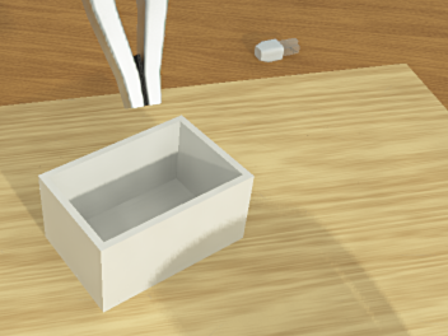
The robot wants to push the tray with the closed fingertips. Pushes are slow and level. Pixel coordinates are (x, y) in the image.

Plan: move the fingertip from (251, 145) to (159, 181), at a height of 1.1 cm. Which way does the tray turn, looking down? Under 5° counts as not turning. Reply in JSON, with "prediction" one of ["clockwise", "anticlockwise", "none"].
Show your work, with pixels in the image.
In the image, it goes mostly left.
The center of mass is at (144, 213). Projected to the push's height, it's at (144, 224).
The push's line passes above the center of mass.
Pushing left, above the center of mass, turns it counterclockwise.
Answer: {"prediction": "anticlockwise"}
